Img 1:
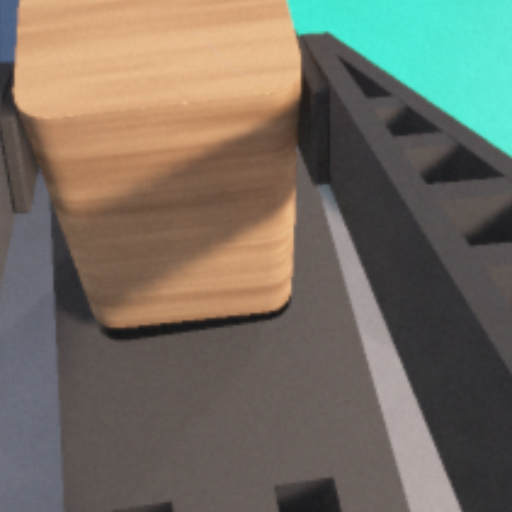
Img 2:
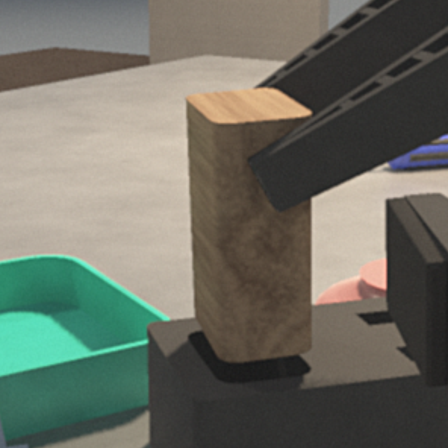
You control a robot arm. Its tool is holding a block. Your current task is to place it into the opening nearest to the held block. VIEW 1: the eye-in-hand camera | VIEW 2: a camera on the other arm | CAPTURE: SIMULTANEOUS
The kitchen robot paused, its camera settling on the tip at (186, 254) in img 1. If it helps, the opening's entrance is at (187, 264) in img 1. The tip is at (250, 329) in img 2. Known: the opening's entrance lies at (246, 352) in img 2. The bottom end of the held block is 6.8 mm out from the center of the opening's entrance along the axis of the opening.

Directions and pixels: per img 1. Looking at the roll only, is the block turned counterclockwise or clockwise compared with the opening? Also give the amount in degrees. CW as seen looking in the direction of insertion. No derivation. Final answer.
Clockwise, 3 deg
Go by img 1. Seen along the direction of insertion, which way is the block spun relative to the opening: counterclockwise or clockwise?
It's spun clockwise.
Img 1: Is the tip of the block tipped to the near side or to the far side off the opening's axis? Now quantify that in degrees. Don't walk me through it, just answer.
Near side, 2 deg
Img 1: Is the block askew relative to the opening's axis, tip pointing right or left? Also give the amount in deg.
Right, 2 deg
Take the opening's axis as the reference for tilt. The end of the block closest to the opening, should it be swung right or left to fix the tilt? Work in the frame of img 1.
It should be swung left.
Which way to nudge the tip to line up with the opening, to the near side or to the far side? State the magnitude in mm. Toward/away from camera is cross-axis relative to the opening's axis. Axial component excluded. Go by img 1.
Far side, 1.1 mm
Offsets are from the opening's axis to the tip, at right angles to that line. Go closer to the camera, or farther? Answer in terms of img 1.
Farther.
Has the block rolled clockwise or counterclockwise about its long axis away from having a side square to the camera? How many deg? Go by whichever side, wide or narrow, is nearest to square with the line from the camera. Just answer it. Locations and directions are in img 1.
Clockwise, 3 deg
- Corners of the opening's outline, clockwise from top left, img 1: (87, 217), (267, 191), (297, 316), (96, 345)
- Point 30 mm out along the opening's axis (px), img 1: (181, 191)
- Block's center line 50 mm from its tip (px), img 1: (163, 100)
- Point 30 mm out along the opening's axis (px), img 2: (247, 253)
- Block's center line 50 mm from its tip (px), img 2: (247, 162)
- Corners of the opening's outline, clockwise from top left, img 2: (182, 332), (269, 322), (317, 373), (221, 385)
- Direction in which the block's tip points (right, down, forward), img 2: [0.04, 0.95, 0.31]
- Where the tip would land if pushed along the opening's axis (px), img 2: (250, 351)
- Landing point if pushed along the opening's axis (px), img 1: (187, 269)
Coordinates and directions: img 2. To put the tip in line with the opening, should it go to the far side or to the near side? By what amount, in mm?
Near side, 0.3 mm
